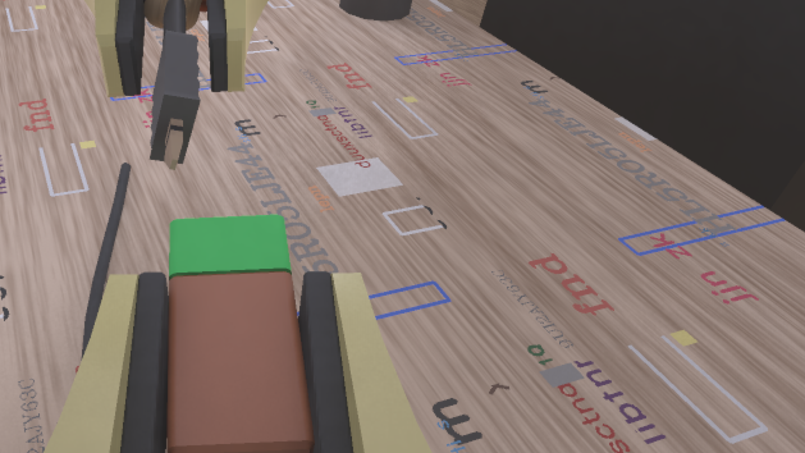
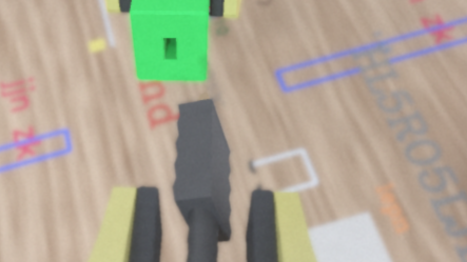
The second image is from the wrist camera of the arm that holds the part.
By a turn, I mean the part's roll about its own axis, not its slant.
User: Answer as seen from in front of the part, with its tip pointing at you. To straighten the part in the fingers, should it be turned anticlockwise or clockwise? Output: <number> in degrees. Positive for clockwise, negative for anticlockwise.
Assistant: -14.9
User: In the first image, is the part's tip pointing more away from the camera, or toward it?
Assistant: Toward
